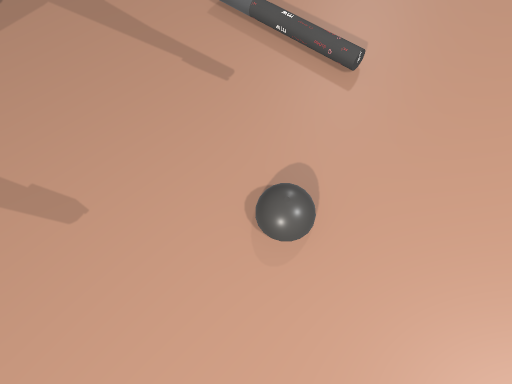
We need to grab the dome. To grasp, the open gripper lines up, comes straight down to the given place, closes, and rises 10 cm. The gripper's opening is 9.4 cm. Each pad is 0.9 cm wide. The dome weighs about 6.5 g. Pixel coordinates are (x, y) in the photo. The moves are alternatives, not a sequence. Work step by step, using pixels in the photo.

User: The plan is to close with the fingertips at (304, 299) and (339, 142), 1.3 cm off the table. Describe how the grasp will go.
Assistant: Way in: clear.
Between the pads: nothing. They close 0.5 cm to the side of it.
Answer: The fingers miss it, and close on air.

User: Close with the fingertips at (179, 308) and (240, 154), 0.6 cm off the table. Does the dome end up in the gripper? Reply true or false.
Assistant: Way in: clear.
Between the pads: nothing. They close 1.5 cm to the side of it.
Answer: false
